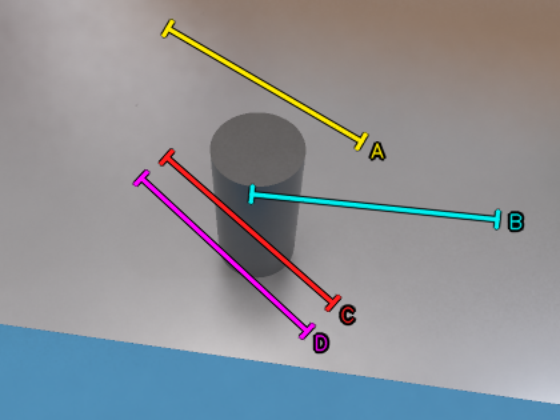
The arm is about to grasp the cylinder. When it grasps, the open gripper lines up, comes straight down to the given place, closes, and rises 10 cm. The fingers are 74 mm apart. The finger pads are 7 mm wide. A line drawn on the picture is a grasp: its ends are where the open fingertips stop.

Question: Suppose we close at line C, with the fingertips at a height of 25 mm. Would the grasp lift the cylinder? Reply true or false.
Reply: true
